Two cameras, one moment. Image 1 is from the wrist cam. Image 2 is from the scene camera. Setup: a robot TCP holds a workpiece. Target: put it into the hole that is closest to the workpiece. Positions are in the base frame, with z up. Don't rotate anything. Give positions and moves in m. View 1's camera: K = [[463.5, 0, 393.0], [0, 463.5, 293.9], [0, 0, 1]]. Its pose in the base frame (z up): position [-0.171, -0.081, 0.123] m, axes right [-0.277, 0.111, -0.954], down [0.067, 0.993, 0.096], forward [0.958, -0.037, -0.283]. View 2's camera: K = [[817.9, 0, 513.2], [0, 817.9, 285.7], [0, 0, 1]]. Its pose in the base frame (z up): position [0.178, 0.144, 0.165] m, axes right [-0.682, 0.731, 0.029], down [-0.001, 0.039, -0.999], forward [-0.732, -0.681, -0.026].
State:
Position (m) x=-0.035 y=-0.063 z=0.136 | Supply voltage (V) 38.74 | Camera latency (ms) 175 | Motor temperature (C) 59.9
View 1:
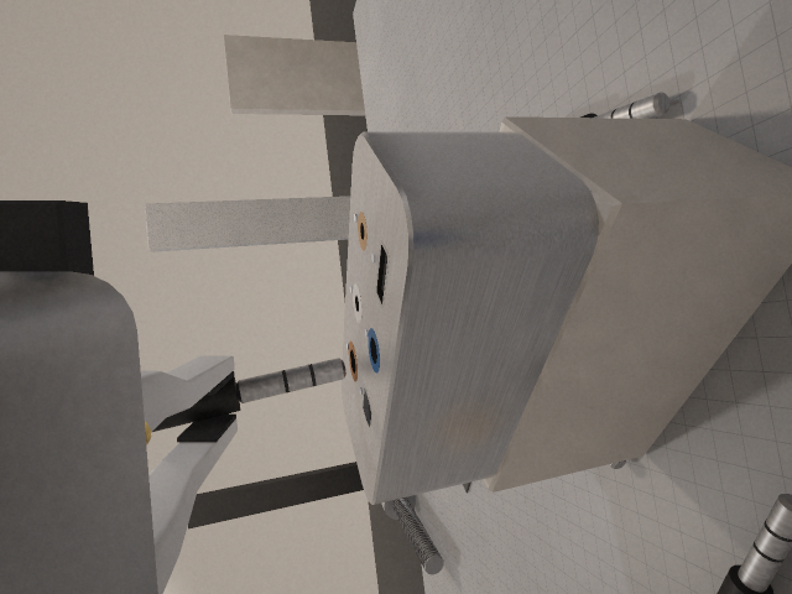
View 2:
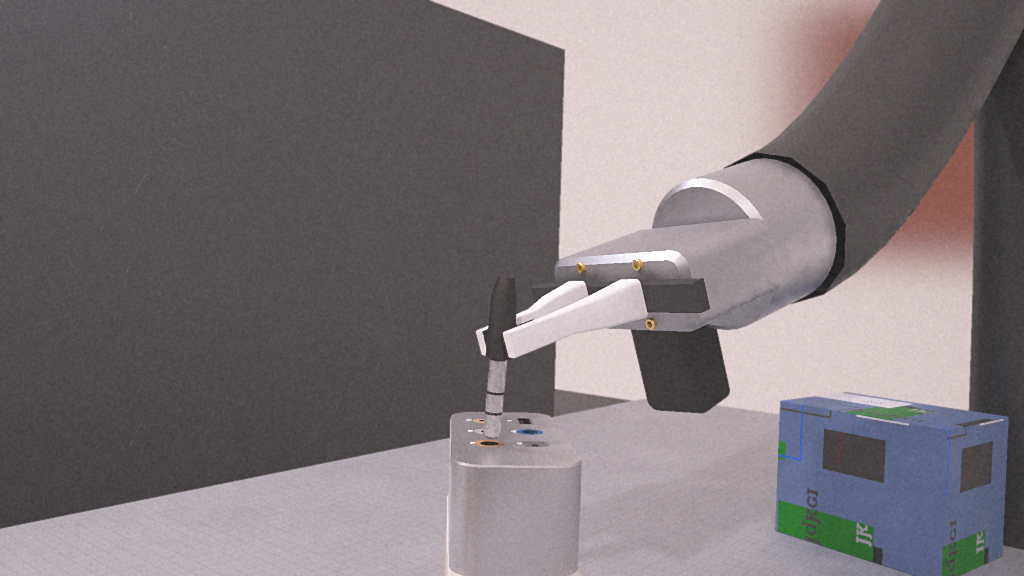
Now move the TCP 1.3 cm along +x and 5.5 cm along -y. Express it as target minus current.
x=0.013 y=-0.055 z=0.000

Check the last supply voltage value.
38.74 V
